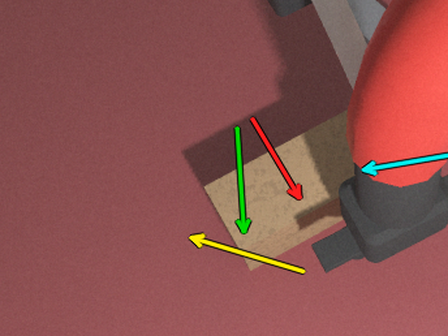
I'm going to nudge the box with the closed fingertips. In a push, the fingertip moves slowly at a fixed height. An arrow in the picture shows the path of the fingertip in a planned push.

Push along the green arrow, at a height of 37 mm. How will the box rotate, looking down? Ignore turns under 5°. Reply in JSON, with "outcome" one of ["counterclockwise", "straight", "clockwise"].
{"outcome": "counterclockwise"}
